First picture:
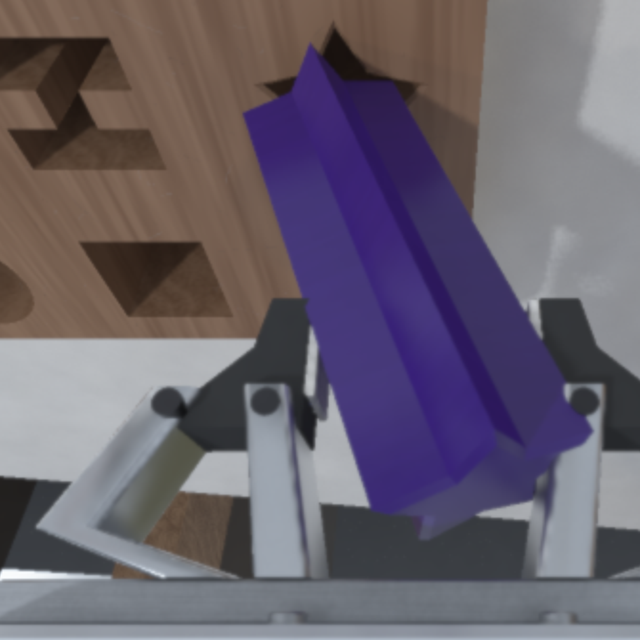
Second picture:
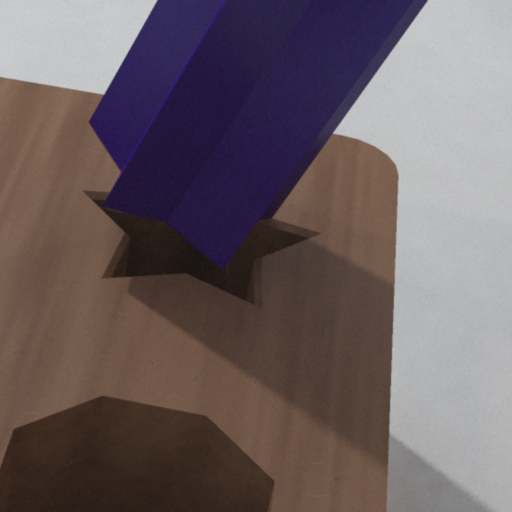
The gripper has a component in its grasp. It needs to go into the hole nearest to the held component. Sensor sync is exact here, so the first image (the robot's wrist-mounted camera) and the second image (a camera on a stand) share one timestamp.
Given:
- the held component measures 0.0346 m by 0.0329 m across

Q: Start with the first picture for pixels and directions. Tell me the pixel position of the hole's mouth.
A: [345, 110]
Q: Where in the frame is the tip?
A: [321, 115]
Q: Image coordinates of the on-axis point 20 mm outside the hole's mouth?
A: [337, 163]
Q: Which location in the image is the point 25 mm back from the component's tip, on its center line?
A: [351, 183]
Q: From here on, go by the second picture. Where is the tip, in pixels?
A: [172, 193]
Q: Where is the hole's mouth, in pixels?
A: [195, 232]
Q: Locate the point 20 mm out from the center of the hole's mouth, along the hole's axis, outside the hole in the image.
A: [213, 126]
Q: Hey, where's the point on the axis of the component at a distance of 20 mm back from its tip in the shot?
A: [233, 99]
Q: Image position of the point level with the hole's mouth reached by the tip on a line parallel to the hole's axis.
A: [168, 220]
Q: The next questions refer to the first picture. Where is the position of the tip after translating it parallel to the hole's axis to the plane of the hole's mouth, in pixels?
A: [323, 102]
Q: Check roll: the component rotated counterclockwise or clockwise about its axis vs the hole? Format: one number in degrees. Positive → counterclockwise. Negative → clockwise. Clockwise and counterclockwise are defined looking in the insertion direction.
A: 0
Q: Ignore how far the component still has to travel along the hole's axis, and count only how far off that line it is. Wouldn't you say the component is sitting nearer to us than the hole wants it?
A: Yes
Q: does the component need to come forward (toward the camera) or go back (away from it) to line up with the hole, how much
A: back, 0.8 mm
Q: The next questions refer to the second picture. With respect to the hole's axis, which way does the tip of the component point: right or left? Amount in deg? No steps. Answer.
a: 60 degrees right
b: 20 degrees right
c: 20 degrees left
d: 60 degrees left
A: c
